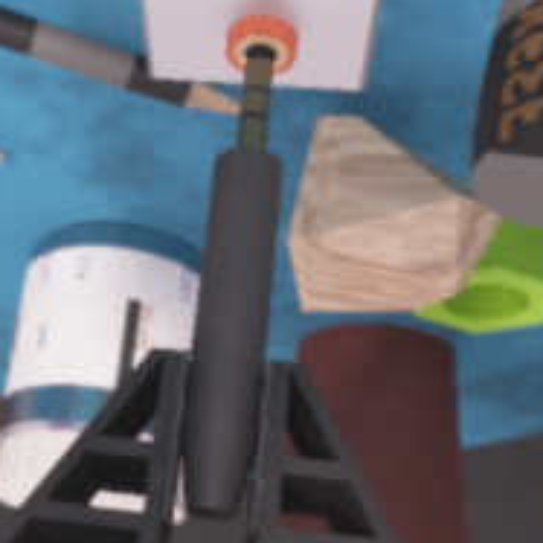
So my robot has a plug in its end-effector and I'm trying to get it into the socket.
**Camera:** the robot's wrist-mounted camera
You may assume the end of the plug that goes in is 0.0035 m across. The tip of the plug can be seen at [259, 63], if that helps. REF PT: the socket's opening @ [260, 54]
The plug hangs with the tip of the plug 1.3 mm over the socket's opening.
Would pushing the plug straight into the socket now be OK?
Yes. It's lined up and straight, so guide it straight in.
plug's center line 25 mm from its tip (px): [239, 252]
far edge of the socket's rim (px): [259, 64]
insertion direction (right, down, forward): [0.13, -0.93, 0.34]
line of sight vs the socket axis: 52 degrees
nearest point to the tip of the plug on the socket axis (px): [259, 63]
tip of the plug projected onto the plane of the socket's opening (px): [260, 54]
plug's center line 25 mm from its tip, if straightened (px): [239, 252]
